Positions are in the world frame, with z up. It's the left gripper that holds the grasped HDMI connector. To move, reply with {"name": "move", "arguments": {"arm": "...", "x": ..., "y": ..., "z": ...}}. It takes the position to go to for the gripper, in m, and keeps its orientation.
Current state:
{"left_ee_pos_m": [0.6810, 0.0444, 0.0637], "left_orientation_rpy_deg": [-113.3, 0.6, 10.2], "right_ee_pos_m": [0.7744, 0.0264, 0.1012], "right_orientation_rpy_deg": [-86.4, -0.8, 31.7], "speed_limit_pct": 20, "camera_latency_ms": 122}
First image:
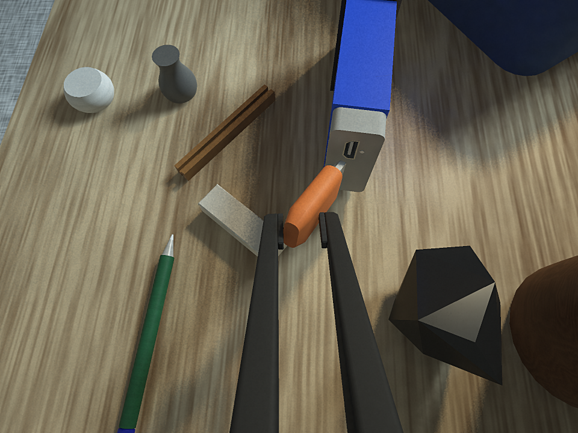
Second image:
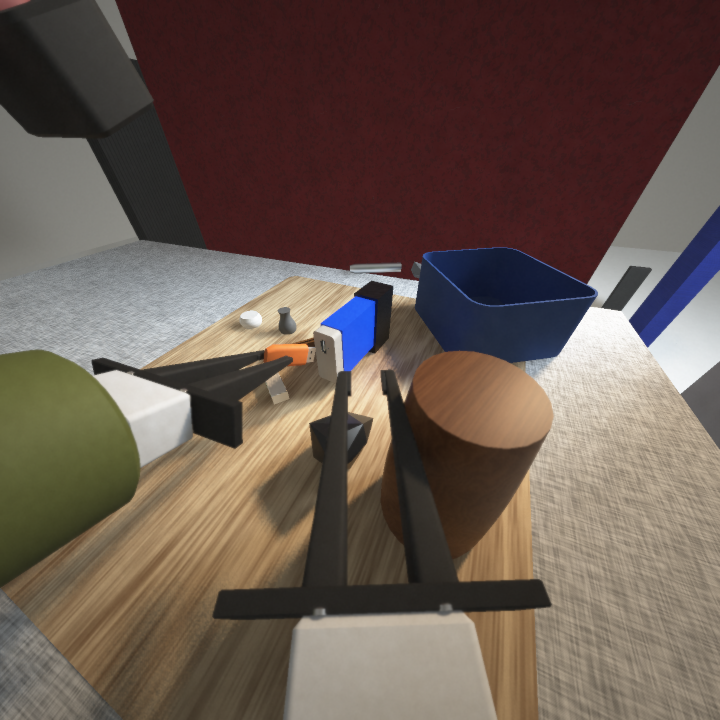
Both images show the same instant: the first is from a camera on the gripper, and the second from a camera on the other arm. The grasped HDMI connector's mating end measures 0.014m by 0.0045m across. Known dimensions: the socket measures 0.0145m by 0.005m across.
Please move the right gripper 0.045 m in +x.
{"name": "move", "arguments": {"arm": "right", "x": 0.8194, "y": 0.0264, "z": 0.1012}}
